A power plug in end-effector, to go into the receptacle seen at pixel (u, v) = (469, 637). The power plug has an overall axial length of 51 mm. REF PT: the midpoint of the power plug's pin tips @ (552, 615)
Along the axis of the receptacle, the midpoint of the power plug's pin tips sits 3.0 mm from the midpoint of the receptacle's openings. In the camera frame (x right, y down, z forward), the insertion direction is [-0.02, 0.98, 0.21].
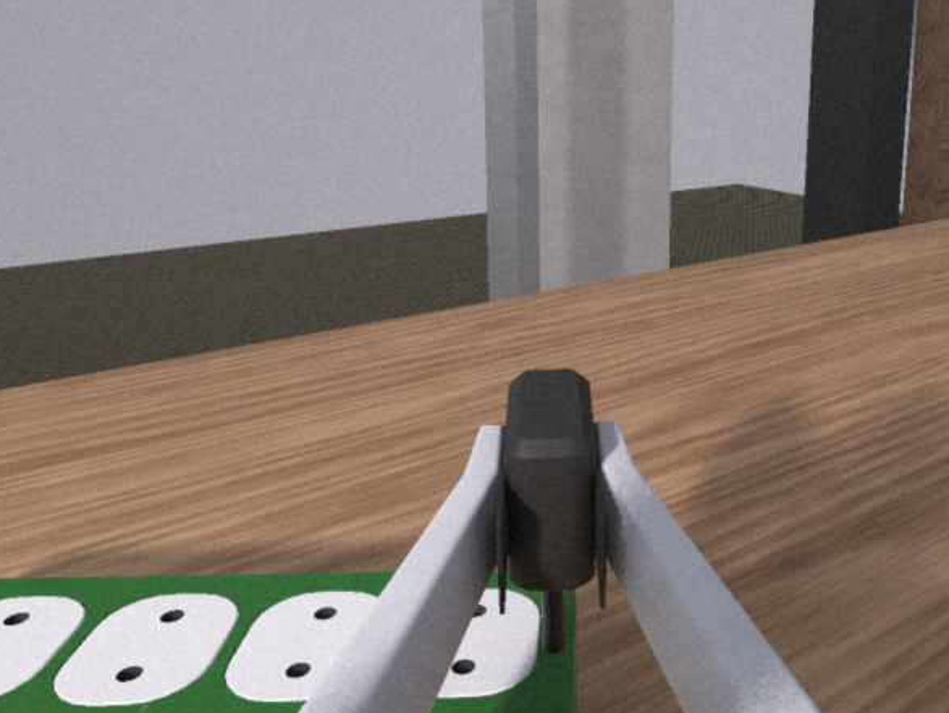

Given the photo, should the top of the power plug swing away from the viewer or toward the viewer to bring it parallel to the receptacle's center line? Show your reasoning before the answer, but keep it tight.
If it were straight, the power plug would be seen about 56° from end-on
It's seen about 50° from end-on
Its top leans 56 - 50 = 6° toward the viewer, so its tip points away from the viewer
Answer: Away
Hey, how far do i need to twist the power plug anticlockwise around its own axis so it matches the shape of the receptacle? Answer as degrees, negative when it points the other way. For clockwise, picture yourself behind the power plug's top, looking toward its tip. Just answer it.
-3
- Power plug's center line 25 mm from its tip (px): (551, 515)
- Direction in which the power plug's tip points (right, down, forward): [-0.02, 0.94, 0.33]
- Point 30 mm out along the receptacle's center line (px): (466, 506)
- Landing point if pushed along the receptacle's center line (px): (553, 627)
